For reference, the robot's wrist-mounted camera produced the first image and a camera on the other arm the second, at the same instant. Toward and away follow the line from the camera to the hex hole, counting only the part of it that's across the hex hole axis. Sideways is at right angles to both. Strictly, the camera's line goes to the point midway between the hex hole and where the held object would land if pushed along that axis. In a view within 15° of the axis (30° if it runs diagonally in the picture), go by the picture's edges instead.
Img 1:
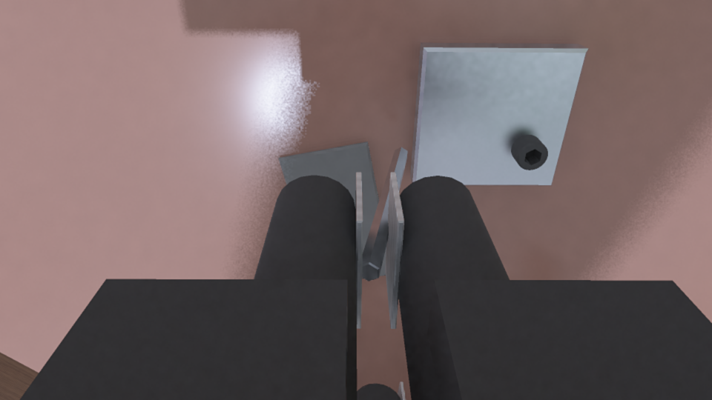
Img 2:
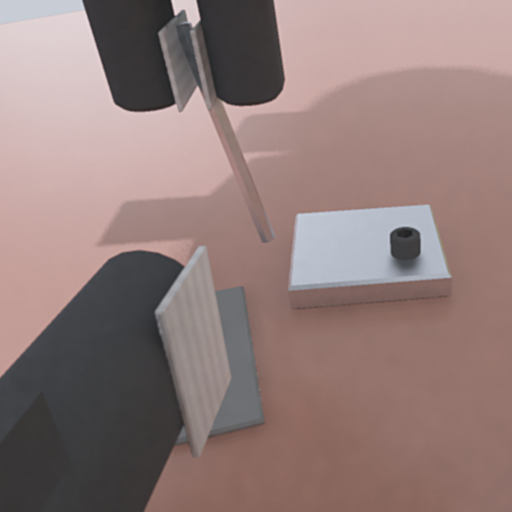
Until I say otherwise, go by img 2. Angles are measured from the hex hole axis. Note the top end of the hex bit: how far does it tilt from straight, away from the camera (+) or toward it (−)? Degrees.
4°
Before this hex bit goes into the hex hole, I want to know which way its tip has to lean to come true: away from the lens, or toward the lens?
Away from the lens
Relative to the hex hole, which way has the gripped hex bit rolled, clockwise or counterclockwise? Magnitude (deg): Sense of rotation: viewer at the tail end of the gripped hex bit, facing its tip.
0°
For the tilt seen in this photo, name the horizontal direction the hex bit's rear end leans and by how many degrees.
Left, 11°
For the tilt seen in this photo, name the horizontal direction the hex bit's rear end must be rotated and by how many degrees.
Right, 11°
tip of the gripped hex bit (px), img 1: (401,153)
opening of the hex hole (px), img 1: (533,157)
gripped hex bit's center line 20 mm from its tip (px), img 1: (391,188)
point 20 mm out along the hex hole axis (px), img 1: (566,199)
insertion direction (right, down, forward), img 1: [0.00, -0.51, 0.86]
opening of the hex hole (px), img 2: (405,233)
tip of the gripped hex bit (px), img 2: (268,239)
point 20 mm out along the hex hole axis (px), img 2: (402,154)
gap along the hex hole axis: 0.4 mm
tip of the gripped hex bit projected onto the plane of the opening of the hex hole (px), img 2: (269,241)
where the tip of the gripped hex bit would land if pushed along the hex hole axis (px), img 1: (400,152)
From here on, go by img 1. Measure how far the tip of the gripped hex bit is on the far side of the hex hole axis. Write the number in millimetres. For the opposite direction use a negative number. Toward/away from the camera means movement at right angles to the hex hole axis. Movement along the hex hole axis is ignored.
-17.5
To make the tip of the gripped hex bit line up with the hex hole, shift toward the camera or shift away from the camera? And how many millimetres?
17.5 mm away
